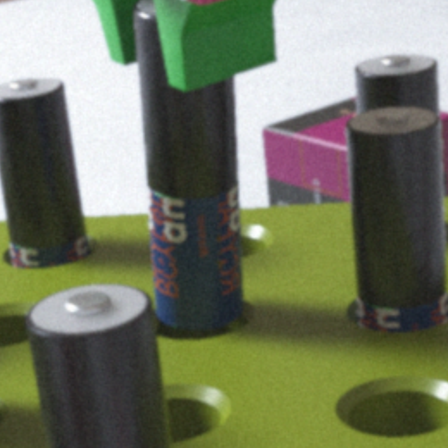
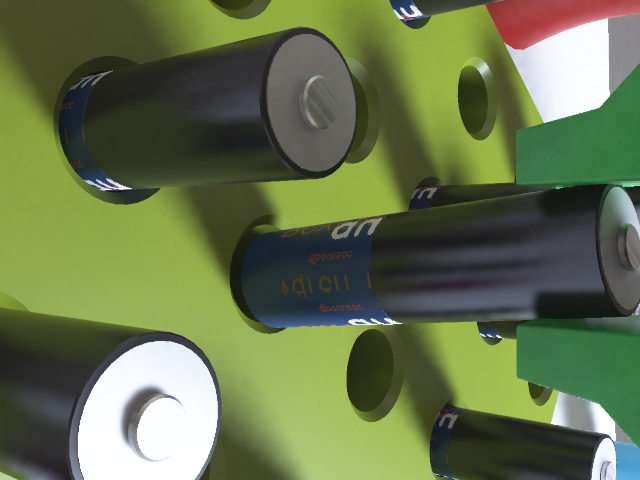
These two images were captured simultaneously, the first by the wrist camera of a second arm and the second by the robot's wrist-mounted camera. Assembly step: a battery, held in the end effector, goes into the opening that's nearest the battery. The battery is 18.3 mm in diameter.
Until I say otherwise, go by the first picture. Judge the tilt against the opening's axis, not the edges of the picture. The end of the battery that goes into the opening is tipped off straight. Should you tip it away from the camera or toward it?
toward
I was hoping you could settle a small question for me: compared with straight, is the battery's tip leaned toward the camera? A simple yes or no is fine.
No
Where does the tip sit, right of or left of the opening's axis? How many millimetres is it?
0.2 mm right
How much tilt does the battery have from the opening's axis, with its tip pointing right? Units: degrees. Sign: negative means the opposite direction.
-3
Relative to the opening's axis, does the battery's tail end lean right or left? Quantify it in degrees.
3° right
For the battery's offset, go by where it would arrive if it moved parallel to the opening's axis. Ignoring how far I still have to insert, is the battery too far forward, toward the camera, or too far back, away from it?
It's too far back.
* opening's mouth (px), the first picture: [199, 316]
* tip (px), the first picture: [200, 309]
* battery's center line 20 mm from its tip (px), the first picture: [195, 222]
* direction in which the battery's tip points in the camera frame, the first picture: [0.03, 0.87, 0.50]
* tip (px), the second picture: [274, 279]
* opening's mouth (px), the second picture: [273, 273]
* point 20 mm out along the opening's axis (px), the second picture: [356, 278]
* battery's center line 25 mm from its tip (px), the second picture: [381, 269]
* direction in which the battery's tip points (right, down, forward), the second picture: [-0.76, 0.10, 0.65]
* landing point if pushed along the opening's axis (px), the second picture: [270, 279]
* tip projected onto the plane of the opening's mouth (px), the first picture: [200, 314]
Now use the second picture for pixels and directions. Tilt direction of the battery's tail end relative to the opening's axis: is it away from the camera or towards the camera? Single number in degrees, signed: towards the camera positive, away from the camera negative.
+1
